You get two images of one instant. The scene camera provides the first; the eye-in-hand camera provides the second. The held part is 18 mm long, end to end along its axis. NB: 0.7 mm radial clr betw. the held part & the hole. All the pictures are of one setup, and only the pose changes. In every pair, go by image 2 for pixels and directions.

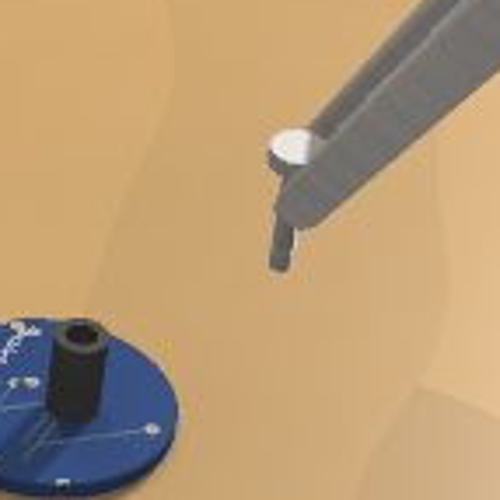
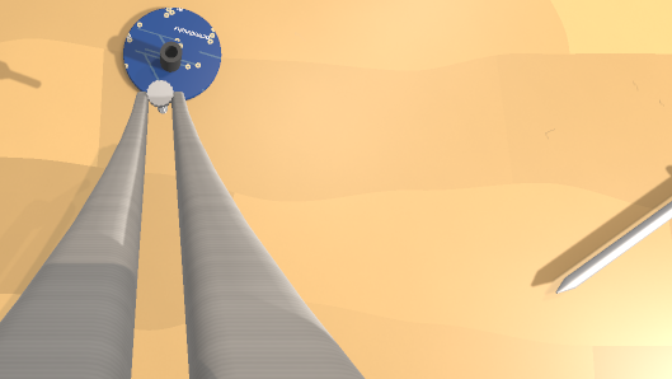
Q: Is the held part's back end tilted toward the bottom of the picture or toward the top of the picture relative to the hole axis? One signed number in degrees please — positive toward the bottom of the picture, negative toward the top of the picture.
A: -2
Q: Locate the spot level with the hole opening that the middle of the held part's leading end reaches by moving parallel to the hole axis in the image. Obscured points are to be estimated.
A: (162, 120)

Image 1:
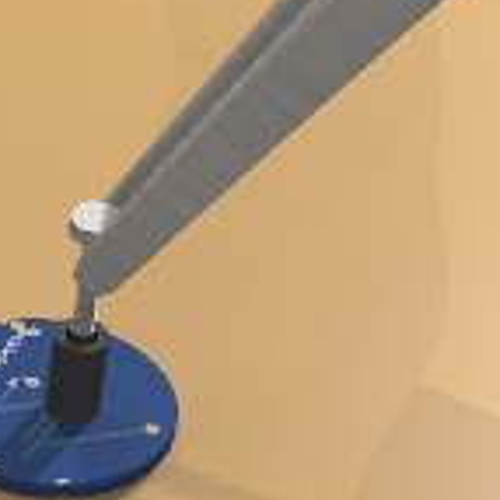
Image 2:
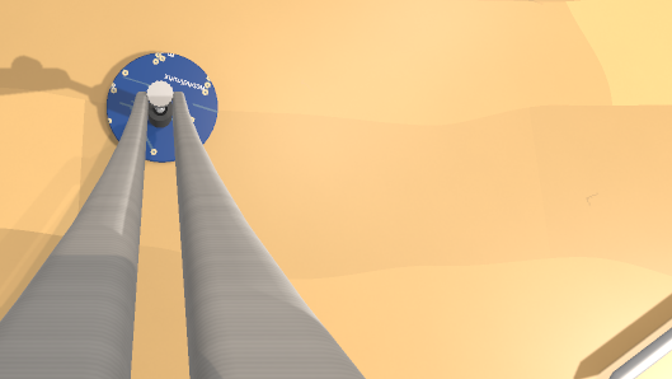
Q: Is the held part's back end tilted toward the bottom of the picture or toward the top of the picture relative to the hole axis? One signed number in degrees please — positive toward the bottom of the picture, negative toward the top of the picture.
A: 0
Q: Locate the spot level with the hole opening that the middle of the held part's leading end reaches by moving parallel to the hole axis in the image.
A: (160, 108)

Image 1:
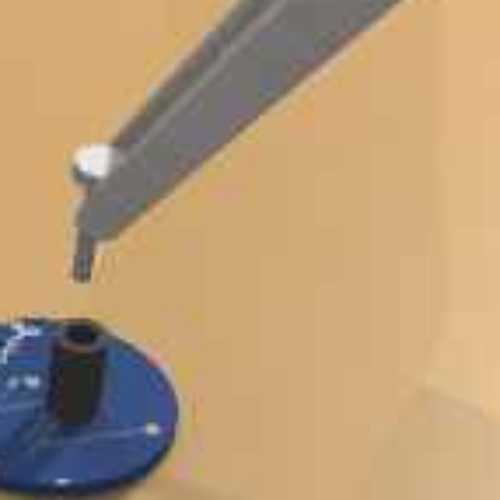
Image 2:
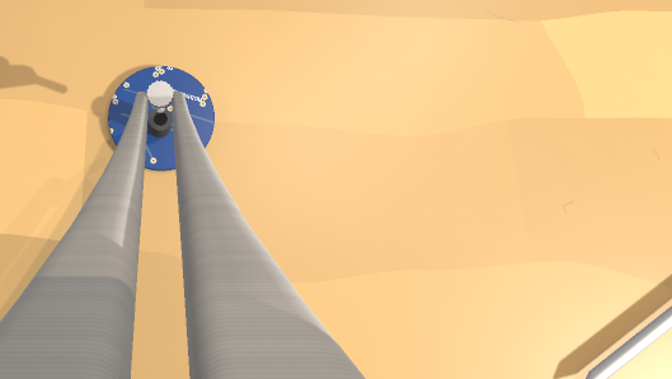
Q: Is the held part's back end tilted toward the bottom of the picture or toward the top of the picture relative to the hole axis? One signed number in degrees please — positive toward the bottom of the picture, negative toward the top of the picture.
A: 2
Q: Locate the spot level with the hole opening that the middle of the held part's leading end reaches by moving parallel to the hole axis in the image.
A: (159, 115)
